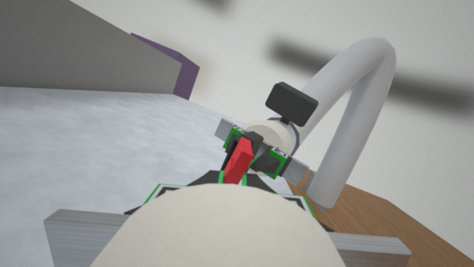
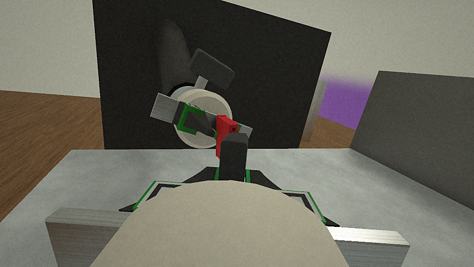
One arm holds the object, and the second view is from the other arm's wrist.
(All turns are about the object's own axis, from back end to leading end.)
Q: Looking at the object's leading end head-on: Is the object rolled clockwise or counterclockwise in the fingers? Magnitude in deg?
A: 21° counterclockwise
